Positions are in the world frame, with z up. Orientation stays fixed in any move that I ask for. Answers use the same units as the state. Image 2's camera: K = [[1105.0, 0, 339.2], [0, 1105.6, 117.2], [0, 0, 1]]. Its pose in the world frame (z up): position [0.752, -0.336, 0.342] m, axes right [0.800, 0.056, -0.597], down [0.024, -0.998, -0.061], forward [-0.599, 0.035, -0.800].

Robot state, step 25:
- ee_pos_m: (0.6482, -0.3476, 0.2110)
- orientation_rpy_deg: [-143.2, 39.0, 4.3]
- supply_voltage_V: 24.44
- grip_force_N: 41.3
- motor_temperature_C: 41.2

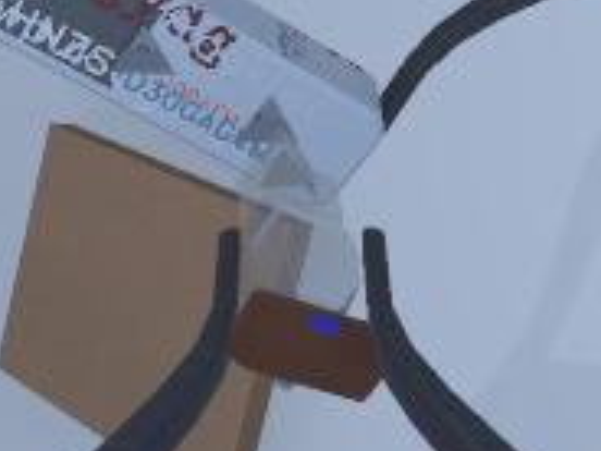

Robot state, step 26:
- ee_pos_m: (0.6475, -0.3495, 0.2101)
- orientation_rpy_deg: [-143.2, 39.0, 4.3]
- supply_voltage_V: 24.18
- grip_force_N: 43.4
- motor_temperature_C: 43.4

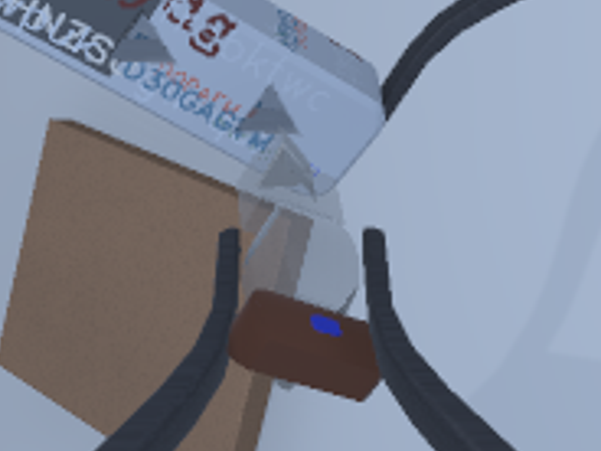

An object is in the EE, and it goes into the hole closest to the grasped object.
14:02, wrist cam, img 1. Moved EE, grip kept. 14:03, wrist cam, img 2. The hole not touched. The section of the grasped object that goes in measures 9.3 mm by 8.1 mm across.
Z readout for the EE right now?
0.2101 m
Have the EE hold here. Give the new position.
(0.6475, -0.3495, 0.2101)
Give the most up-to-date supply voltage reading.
24.18 V
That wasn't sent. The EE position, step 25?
(0.6482, -0.3476, 0.2110)
